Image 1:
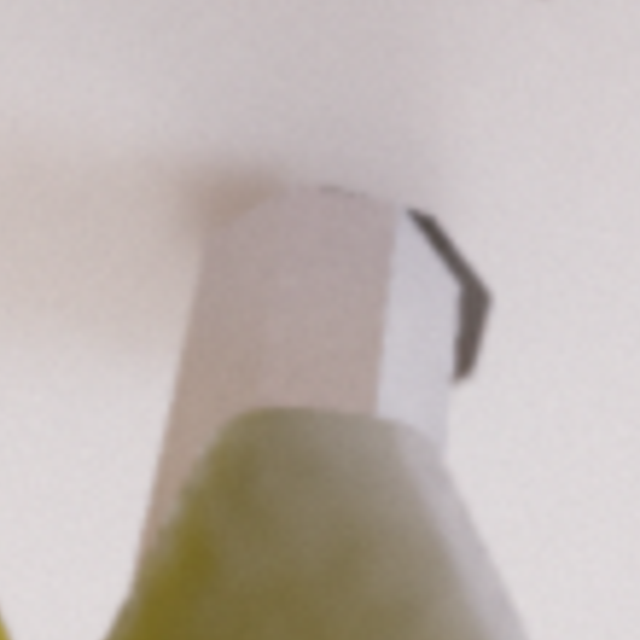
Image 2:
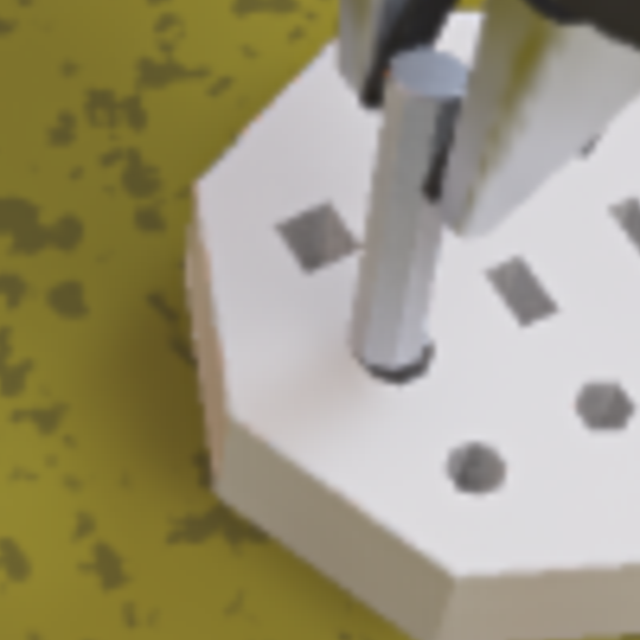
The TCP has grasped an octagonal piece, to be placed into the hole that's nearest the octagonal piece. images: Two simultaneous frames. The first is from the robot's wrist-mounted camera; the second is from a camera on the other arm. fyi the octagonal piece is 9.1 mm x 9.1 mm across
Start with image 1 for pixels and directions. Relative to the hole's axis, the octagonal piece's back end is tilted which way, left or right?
right

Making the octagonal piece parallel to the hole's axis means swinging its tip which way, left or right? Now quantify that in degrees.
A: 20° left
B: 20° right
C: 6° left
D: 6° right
D

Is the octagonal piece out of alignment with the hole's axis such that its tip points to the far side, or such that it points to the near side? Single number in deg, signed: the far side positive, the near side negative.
15

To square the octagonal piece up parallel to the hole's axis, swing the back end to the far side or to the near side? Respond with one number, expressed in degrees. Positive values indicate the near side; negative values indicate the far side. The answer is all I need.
-15

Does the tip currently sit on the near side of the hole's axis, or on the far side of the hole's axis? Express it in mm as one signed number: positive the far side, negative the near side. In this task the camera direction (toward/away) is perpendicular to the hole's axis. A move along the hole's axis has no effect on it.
-1
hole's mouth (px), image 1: (358, 304)
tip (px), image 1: (323, 305)
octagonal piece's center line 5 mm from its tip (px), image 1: (313, 372)
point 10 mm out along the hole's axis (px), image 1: (289, 488)
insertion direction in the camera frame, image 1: [0.27, -0.76, 0.59]
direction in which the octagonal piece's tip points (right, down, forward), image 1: [0.11, -0.63, 0.77]
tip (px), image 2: (386, 343)
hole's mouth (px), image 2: (395, 350)
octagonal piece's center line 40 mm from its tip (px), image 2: (428, 85)
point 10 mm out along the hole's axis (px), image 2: (406, 308)
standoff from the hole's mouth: 1 mm
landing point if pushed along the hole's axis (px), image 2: (384, 349)
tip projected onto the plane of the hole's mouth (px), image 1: (333, 281)
